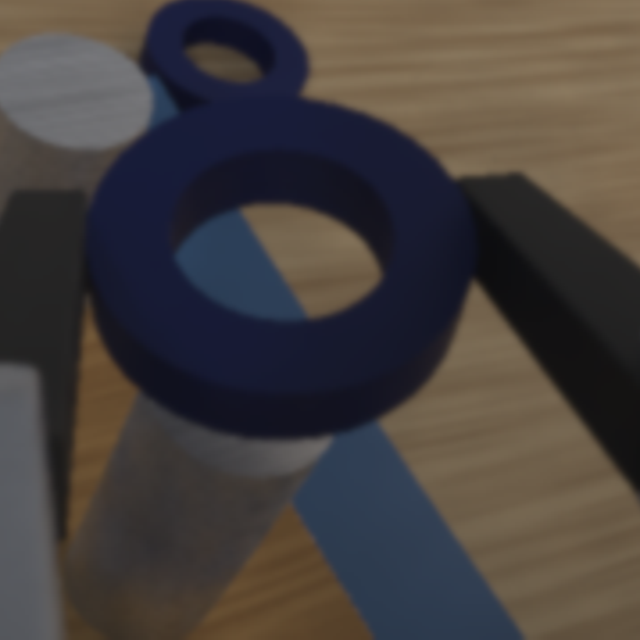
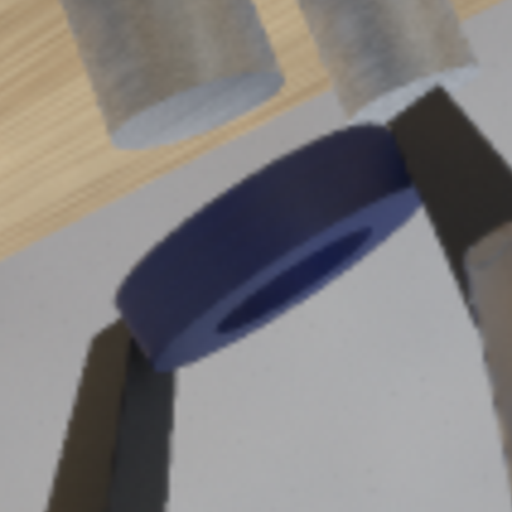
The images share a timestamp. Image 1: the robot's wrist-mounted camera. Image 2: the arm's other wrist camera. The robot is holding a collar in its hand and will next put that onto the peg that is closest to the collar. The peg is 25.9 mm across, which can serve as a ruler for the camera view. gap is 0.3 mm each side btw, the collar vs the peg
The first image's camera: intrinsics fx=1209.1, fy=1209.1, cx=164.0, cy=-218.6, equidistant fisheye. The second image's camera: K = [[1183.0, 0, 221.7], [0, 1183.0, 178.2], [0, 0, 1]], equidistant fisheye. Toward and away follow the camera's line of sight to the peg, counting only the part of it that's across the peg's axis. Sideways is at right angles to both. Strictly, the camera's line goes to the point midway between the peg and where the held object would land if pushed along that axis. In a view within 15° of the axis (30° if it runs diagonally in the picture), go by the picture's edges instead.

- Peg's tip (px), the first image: (245, 392)
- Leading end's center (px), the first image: (276, 284)
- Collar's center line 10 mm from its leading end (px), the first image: (282, 234)
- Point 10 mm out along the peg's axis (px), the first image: (267, 350)
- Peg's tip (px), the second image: (198, 112)
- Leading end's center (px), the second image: (252, 219)
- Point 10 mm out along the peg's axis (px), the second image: (223, 177)
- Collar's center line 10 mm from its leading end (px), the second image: (290, 276)
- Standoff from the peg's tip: 16 mm
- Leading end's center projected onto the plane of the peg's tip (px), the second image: (213, 117)
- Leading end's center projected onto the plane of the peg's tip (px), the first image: (241, 354)

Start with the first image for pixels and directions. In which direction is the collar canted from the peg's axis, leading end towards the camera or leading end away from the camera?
Away

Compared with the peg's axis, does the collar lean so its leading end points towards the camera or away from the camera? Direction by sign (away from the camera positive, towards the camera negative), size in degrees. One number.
6.1

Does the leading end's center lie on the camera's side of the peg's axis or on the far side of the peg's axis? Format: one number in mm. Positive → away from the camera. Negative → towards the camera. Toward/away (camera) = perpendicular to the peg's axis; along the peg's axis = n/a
5

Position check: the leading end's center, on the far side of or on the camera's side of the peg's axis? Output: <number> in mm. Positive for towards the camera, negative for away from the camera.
-5

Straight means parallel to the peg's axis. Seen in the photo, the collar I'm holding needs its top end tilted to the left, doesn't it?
No

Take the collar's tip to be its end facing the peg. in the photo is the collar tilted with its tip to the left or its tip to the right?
right
